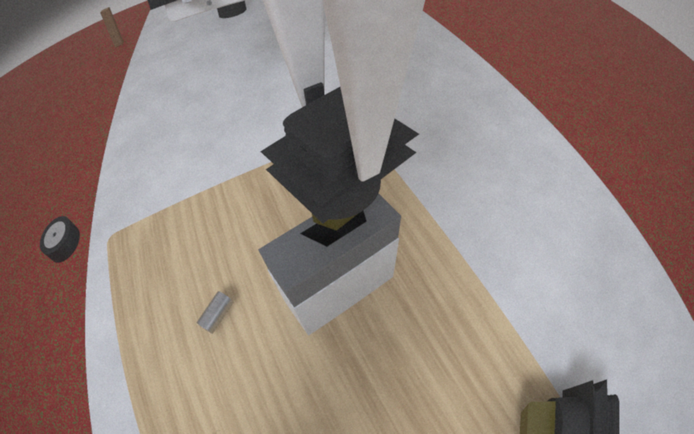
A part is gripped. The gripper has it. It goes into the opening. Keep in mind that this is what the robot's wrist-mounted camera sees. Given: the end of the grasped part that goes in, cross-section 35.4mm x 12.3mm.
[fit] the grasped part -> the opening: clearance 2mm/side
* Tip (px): x=345, y=211
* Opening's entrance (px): x=338, y=224
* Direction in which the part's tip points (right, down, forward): [0.03, 0.56, 0.83]
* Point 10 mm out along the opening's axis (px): x=337, y=213
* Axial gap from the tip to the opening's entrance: 4.4 mm
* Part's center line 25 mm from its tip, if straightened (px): x=342, y=182
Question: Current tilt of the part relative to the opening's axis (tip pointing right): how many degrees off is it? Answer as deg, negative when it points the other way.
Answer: -1
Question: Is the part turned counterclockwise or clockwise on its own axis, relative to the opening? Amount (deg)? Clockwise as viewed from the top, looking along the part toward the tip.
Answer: 7° counterclockwise
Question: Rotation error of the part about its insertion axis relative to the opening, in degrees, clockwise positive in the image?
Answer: -7
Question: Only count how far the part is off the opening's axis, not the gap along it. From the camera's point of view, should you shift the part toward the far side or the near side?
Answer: The near side
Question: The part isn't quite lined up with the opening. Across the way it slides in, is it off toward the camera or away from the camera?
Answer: away
